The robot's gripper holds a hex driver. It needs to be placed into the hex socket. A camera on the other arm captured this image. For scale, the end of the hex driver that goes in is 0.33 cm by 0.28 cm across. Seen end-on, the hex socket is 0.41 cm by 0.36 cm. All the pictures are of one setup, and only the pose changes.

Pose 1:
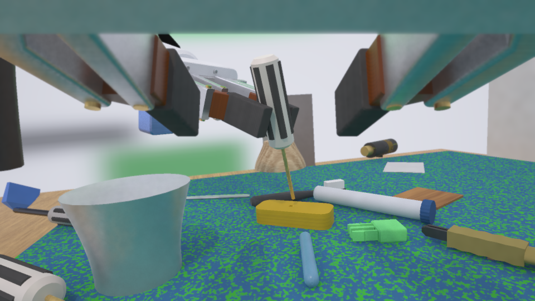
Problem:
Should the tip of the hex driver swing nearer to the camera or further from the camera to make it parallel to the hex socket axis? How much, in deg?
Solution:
Nearer, 18°
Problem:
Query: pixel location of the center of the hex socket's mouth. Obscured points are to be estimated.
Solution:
(291, 205)
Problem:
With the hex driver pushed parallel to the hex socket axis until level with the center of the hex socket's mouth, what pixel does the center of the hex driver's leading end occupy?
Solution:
(293, 205)
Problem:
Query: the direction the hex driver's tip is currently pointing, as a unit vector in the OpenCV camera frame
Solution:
[0.21, 0.88, 0.42]

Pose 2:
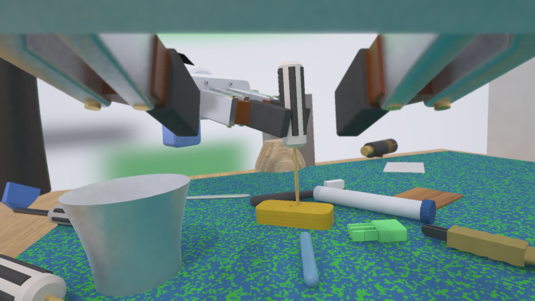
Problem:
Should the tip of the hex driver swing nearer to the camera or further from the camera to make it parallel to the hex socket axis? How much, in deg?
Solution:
0°
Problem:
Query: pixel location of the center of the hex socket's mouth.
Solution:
(291, 205)
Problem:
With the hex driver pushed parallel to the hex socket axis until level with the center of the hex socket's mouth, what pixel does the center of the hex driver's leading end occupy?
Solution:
(297, 205)
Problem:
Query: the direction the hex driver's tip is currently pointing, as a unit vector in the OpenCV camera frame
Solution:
[0.07, 0.99, 0.13]
